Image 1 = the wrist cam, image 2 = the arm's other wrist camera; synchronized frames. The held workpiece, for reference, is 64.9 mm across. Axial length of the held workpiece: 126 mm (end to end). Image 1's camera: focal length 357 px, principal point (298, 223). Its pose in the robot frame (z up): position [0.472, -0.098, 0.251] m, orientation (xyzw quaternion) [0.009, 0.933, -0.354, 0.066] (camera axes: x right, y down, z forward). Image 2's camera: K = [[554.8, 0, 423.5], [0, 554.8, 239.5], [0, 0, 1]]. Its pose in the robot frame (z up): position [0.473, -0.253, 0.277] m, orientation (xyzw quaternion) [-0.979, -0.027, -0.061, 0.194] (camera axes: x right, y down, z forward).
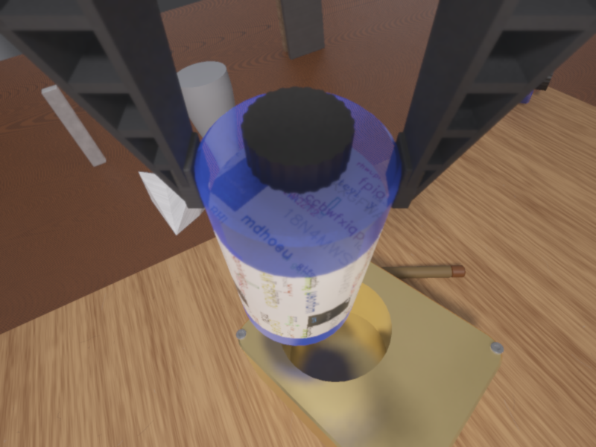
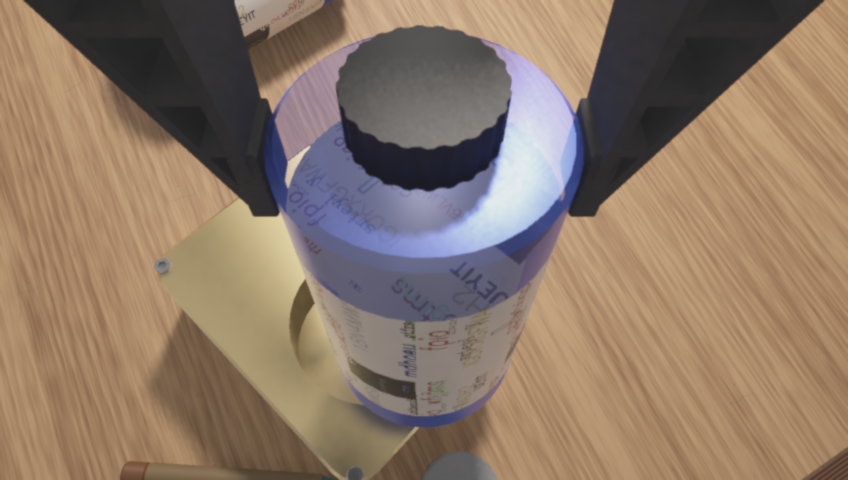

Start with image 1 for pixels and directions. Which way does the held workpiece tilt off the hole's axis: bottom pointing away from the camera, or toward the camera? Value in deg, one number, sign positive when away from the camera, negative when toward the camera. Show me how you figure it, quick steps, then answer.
If it were straight, the held workpiece would be seen about 32° from end-on
It's seen about 22° from end-on
Its top leans 32 - 22 = 10° toward the camera, so its bottom points away from the camera
Answer: 10
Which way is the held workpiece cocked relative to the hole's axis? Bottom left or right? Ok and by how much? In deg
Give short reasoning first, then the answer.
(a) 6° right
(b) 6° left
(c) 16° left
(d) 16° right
Bottom at (297, 289)
50 mm back along its center line: (297, 249)
If it were straight, that would be at (284, 234)
The difference has a component of 11.1 px right
At about 2.11 px/mm, that's 11.1 / 2.11 = 5.3 mm
Its top leans asin(5.3 / 50) = 6° that way, so its bottom points left
Answer: b
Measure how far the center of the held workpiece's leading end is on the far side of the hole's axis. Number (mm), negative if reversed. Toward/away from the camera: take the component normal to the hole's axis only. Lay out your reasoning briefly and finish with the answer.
Image 1: bottom at (297, 289), hole at (334, 323)
Image 2: bottom at (424, 340), hole at (372, 321)
Let g be the gap along the axis, d the offset away from image 1's camera, and s the offset to the right in image 1
s ≈ -17.2 mm
In image 1 it looks 21.3 mm out along the axis: 0.44 g + 0.9 d + 0.08 s = 21.3
In image 2 it looks -3.8 mm out along the axis: 0.24 g - 0.93 d - 0.27 s = -3.8
Solving: g = 21.6 mm, d = 14.6 mm
Answer: 14.6
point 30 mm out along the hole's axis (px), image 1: (330, 298)
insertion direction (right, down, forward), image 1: [0.13, 0.66, 0.74]
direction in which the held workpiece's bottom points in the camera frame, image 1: [0.00, 0.53, 0.85]
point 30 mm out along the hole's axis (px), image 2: (375, 301)
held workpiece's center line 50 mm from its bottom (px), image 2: (424, 277)
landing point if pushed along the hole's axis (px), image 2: (417, 351)
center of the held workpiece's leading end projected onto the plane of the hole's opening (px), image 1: (302, 307)
